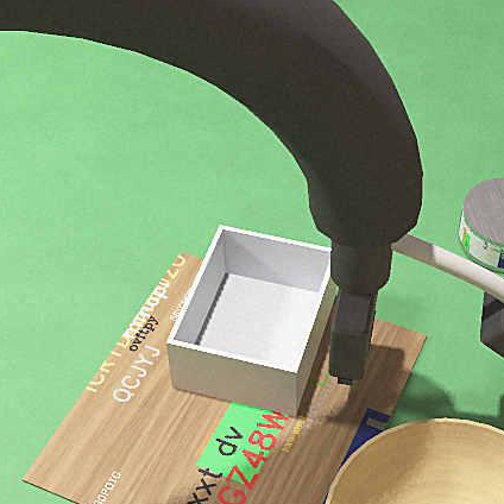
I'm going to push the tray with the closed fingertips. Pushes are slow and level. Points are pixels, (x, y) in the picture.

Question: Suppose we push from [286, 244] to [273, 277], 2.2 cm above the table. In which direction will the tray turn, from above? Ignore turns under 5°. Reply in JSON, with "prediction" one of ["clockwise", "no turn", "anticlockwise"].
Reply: {"prediction": "no turn"}
